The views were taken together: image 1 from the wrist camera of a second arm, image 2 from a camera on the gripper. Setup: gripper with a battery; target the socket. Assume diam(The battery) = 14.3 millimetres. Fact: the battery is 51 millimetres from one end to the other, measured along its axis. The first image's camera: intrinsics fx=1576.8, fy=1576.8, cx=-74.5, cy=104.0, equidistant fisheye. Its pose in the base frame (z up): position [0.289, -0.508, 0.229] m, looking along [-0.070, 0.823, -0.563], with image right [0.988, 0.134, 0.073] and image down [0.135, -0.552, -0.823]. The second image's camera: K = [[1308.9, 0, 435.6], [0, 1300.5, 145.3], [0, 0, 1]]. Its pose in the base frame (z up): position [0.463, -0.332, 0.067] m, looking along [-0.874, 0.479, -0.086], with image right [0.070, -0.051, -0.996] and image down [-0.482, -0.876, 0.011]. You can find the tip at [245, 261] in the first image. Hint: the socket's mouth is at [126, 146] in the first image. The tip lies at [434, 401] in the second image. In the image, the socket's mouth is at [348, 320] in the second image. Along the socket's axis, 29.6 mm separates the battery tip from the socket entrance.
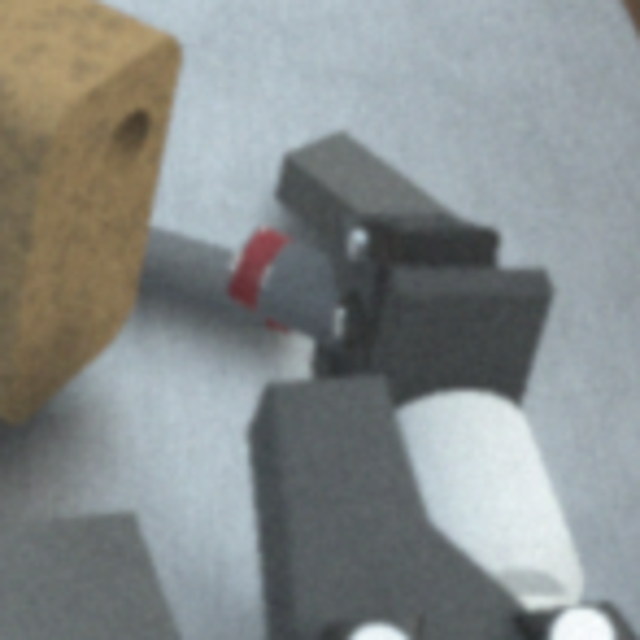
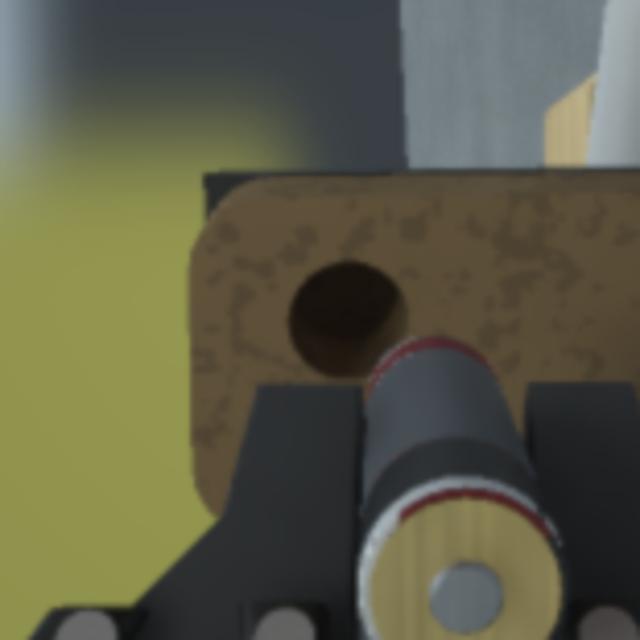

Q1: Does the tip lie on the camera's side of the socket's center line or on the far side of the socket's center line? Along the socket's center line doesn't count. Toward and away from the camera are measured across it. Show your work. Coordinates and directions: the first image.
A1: Tip at [245, 261], socket at [126, 146]
Gap along the axis ≈ 29.6 mm
Pushed straight in, it lands at [110, 189]
Its miss has a component of 6.4 px away from the camera
Scale that way ≈ 2.11 px/mm
Offset = 6.4 / 2.11 = 3.0 mm
Answer: Far side
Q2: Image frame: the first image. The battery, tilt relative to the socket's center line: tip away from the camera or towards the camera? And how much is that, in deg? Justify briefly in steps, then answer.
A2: If it were straight, the battery would be seen about 73° from end-on
It's seen about 71° from end-on
Its tail end leans 73 - 71 = 2° towards the camera, so its tip points away from the camera
Answer: 2 degrees away
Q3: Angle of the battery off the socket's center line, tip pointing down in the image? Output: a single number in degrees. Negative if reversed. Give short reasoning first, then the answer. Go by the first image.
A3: Tip at [245, 261]
10 mm back along its center line: [293, 285]
If it were straight, that would be at [293, 287]
The difference has a component of 2.0 px up in the image
At about 5.72 px/mm, that's 2.0 / 5.72 = 0.3 mm
Its tail end leans asin(0.3 / 10) = 2° that way, so its tip points down in the image
Answer: 2
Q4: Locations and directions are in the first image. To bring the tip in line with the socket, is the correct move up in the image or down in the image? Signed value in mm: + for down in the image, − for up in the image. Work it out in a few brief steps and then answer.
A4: Tip at [245, 261], socket at [126, 146]
Gap along the axis ≈ 29.6 mm
Pushed straight in, it lands at [110, 189]
Its miss has a component of 45.5 px down in the image
Scale that way ≈ 5.45 px/mm
Offset = 45.5 / 5.45 = 8.3 mm
Answer: -8.3
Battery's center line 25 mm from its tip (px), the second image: [446, 475]
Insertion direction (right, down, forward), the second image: [-0.09, -0.06, 0.99]
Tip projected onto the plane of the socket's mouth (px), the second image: [414, 341]
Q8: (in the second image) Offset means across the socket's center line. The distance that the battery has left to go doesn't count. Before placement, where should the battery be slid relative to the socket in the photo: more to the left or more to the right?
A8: It should be slid more to the left.
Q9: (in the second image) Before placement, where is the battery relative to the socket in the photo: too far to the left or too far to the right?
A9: It's too far to the right.
